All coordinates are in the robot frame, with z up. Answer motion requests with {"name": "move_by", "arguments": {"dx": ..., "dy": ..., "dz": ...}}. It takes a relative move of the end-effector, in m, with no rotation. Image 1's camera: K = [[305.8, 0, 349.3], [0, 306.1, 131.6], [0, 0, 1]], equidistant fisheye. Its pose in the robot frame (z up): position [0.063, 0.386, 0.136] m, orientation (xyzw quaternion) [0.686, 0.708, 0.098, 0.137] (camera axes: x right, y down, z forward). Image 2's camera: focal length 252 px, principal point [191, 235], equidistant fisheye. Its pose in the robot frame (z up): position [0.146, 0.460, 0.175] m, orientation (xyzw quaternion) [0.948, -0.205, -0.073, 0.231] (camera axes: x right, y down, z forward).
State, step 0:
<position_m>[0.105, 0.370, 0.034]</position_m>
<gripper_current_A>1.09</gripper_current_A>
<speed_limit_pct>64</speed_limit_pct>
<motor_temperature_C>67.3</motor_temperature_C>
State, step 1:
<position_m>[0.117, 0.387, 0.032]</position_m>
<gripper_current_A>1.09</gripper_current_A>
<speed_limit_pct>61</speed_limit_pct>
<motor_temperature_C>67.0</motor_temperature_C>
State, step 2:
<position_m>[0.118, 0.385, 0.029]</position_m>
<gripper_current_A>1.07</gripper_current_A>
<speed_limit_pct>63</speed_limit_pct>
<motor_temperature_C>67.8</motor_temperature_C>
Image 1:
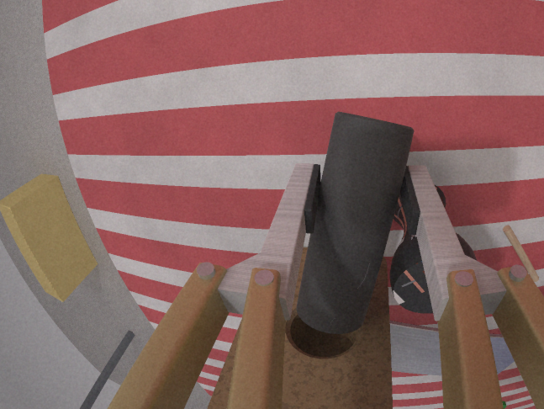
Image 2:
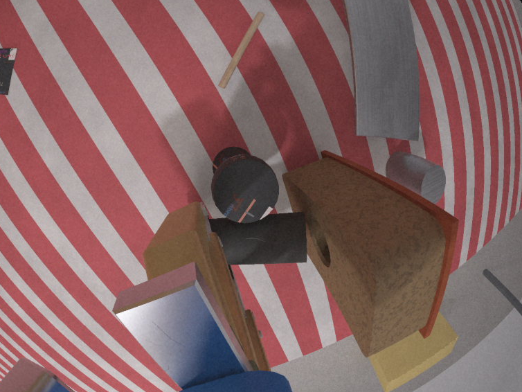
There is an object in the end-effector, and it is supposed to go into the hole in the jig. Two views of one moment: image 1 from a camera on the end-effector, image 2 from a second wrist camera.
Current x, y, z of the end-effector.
[0.118, 0.385, 0.029]

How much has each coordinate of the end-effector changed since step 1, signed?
[0.001, -0.002, -0.003]
